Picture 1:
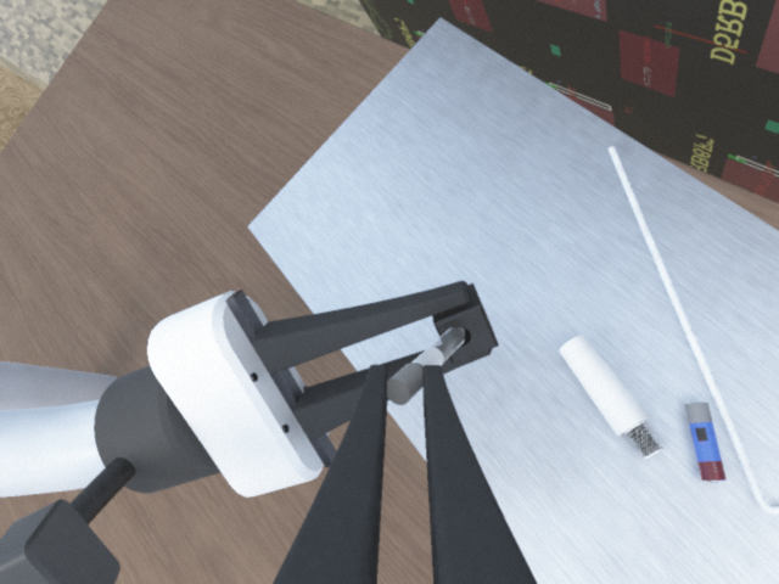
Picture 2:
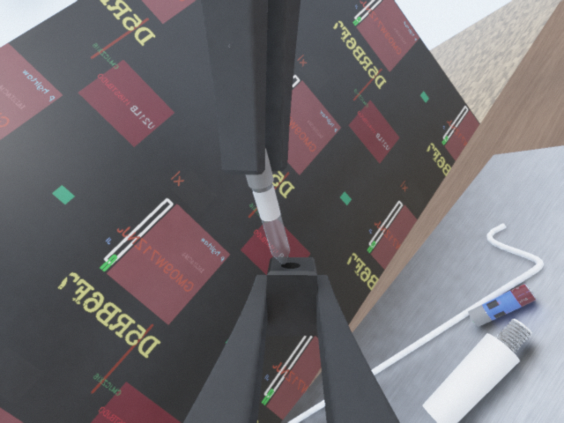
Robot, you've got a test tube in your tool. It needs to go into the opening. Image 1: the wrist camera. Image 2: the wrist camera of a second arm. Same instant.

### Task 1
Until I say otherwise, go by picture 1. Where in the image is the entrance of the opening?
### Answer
(461, 337)

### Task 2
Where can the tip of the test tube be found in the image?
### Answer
(462, 330)

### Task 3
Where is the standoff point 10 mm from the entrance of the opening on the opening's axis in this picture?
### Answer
(463, 346)

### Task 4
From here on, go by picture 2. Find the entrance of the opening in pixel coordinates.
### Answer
(290, 265)

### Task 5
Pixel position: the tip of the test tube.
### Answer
(283, 262)

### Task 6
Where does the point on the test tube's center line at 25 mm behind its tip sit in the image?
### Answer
(273, 224)

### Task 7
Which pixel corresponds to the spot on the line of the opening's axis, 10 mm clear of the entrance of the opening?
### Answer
(290, 245)

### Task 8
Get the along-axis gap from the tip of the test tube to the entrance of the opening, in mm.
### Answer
1

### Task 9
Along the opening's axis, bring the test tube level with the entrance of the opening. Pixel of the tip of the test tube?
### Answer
(283, 264)

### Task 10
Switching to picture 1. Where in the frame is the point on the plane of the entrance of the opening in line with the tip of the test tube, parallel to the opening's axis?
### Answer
(461, 329)

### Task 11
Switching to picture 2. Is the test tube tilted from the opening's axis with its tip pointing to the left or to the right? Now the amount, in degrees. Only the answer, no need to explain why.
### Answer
11 degrees right

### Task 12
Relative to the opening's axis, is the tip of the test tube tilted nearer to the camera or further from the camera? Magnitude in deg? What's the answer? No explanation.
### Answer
26 degrees further

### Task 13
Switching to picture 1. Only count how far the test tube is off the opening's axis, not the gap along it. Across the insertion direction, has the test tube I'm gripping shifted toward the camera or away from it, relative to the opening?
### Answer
It has shifted toward the camera.

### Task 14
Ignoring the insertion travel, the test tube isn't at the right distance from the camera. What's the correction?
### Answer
Move it farther from the camera.
